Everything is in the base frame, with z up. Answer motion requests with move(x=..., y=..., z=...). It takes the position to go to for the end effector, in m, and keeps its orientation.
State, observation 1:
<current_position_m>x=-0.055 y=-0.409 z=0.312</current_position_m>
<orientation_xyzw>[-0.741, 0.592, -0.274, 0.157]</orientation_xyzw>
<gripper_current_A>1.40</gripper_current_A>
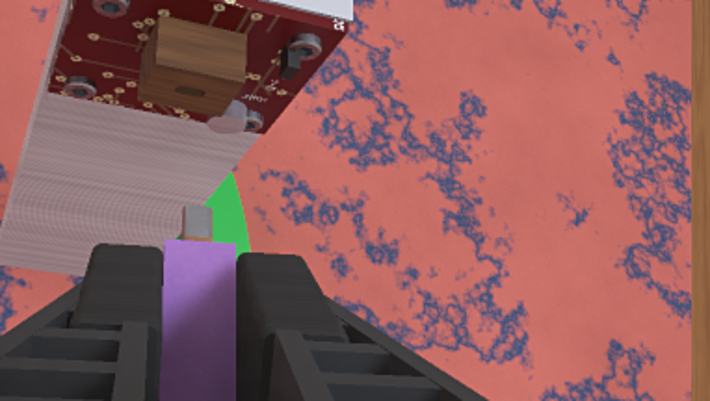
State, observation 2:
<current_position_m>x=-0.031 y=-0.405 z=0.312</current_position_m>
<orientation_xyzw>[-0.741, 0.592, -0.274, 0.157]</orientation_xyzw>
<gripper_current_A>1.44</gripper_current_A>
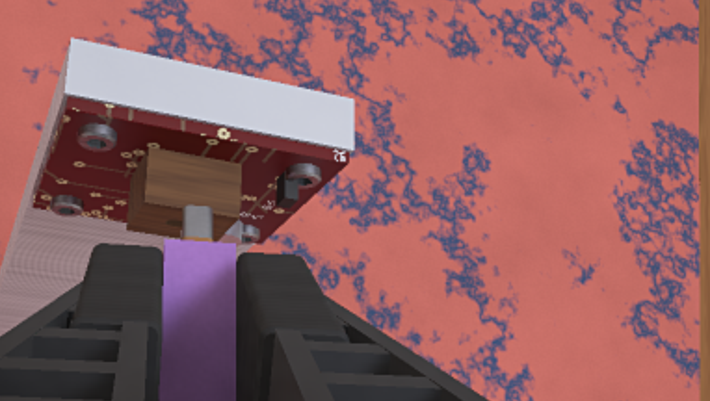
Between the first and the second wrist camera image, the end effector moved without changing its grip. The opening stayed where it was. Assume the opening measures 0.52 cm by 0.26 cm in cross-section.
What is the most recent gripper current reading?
1.44 A
